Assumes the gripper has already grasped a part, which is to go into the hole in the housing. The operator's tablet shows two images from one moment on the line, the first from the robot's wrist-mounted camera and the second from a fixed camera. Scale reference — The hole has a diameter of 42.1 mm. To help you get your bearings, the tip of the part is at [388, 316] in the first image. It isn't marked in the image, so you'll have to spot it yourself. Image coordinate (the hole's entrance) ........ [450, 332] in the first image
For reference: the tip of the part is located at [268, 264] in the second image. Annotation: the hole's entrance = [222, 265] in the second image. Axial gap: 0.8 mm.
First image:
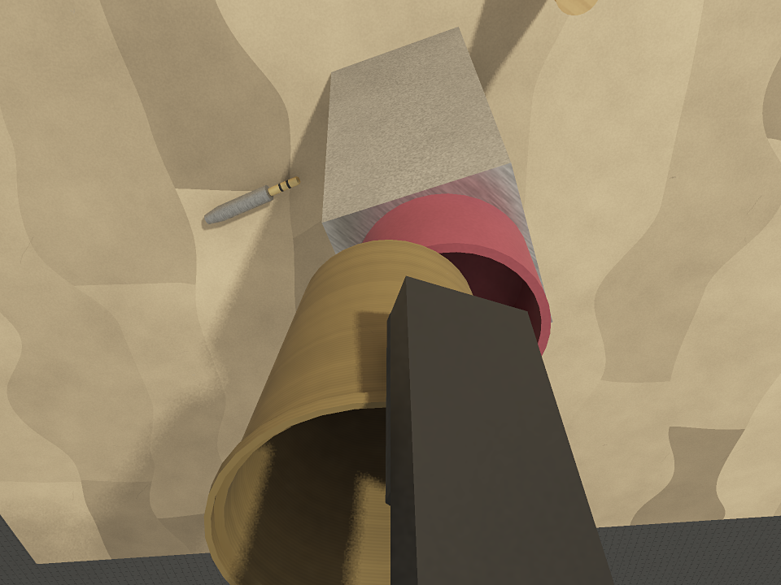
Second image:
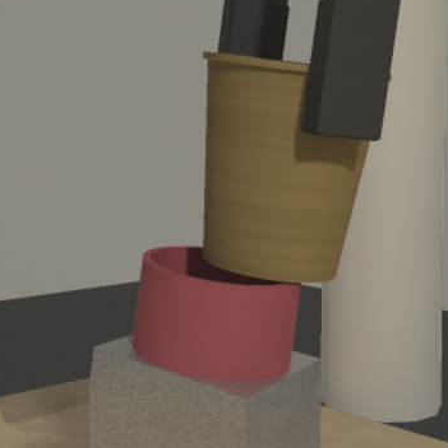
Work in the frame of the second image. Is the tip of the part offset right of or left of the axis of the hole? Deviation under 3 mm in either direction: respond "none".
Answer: right
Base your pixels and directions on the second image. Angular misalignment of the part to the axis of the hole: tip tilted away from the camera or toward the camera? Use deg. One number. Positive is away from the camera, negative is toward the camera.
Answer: 0
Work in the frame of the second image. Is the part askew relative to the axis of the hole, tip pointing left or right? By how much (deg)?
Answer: 0°
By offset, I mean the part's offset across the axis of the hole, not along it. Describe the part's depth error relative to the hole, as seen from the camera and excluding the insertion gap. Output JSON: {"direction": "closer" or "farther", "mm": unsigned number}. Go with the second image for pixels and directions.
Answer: {"direction": "farther", "mm": 7}
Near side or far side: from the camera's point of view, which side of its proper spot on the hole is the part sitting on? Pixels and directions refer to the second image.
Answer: Far side
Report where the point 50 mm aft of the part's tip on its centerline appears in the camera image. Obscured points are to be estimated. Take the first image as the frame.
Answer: [387, 486]
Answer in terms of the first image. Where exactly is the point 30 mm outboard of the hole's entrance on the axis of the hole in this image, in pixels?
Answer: [461, 420]
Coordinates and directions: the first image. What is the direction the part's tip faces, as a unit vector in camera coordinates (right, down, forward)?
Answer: [0.00, -0.52, 0.85]
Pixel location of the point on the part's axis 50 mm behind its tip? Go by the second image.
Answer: [291, 98]
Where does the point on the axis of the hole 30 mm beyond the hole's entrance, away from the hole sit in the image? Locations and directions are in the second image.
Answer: [235, 164]
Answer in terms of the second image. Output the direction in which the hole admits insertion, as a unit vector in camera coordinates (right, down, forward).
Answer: [-0.12, 0.99, 0.08]
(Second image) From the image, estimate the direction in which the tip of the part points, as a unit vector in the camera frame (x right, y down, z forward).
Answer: [-0.12, 0.99, 0.08]
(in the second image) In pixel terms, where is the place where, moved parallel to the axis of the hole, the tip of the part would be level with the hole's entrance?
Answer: [268, 267]
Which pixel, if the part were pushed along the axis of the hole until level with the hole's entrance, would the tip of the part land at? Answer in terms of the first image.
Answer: [388, 315]
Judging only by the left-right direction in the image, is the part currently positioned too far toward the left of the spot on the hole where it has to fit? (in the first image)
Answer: Yes
